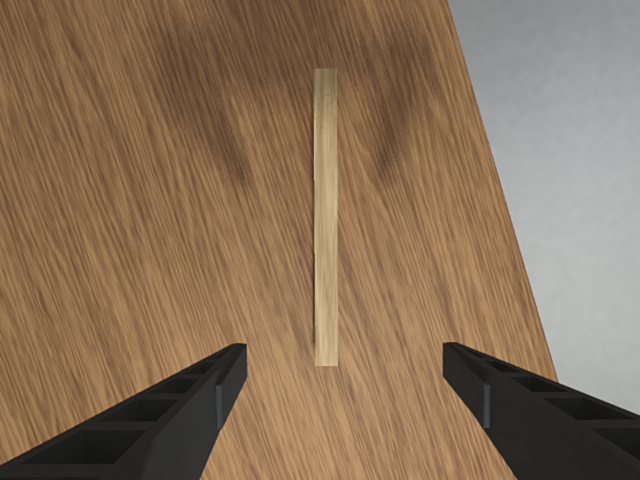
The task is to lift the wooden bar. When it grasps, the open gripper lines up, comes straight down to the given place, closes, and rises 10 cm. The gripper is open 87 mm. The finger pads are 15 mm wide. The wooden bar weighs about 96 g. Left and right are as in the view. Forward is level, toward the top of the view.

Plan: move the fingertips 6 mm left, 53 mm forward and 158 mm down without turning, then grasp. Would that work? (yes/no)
yes

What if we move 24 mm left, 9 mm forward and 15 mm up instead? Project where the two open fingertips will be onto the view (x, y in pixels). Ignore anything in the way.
(177, 352) and (395, 351)

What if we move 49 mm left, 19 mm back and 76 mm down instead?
(201, 341) and (328, 340)

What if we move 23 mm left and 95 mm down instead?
(245, 306) and (363, 306)

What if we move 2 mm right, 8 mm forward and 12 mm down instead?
(257, 334) and (437, 333)

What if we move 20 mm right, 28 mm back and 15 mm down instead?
(294, 402) and (470, 402)

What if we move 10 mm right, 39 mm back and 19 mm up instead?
(263, 477) and (484, 477)

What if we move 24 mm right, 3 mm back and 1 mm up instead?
(300, 368) and (496, 367)
